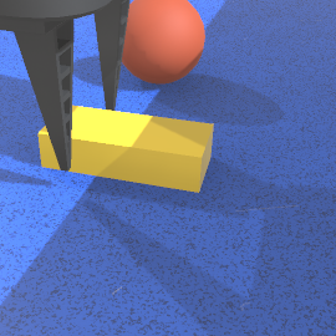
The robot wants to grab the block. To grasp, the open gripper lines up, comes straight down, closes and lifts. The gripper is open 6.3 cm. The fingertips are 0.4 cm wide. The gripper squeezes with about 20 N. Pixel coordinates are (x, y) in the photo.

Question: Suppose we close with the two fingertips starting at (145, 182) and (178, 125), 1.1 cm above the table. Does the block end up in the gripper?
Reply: Yes.
